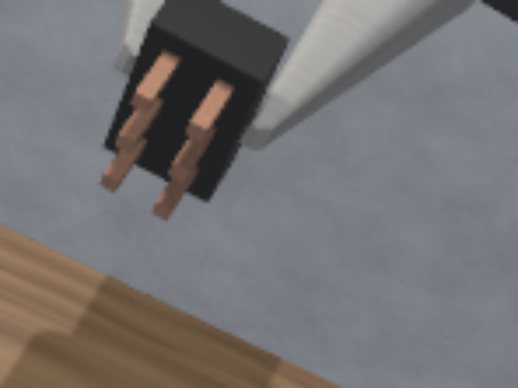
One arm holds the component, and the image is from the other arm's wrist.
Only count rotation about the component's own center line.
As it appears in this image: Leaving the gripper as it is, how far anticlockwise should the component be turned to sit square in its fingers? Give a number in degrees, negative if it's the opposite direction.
-5
